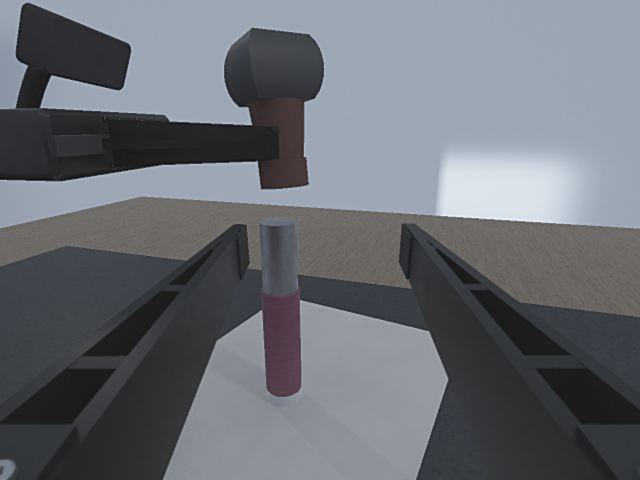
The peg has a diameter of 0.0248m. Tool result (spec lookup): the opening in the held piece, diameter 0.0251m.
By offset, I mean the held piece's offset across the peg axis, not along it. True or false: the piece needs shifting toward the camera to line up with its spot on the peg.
True
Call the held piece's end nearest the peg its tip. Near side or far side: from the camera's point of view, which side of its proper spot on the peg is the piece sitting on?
Far side
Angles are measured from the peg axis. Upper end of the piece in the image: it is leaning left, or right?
left
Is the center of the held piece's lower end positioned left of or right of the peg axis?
right
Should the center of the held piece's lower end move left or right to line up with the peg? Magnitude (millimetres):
left, 5.6 mm
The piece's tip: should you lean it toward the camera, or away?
away
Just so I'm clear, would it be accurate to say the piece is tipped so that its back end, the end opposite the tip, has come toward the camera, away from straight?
No
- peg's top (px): [277, 221]
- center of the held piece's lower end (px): [284, 186]
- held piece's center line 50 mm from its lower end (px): [277, 112]
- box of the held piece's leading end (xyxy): [260, 184, 308, 189]
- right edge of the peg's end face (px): [296, 220]
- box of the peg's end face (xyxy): [259, 217, 296, 225]
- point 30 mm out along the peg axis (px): [276, 176]
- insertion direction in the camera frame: [0.00, 0.96, 0.29]
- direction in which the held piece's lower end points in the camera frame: [0.08, 0.97, 0.22]
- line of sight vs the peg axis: 76°
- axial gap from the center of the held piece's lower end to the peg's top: 20.5 mm
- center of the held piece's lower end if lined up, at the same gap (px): [276, 190]
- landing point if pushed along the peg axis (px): [285, 215]
